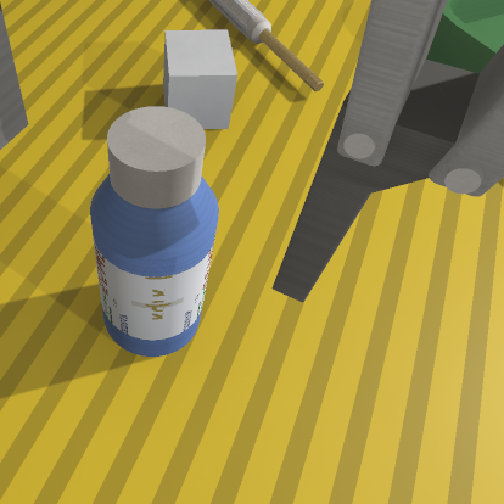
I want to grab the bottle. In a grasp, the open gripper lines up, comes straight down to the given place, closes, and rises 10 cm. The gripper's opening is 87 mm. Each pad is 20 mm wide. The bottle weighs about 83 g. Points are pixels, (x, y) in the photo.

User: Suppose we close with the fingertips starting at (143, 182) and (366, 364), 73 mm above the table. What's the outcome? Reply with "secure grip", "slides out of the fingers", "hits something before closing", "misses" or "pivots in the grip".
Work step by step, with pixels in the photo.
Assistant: Way in: a finger hits the bottle at (166, 107).
Answer: hits something before closing
